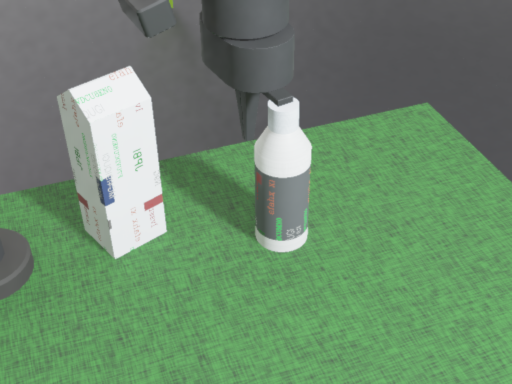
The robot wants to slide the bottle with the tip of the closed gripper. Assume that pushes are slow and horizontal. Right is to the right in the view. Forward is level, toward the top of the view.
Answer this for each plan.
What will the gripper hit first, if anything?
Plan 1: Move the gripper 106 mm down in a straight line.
The bottle
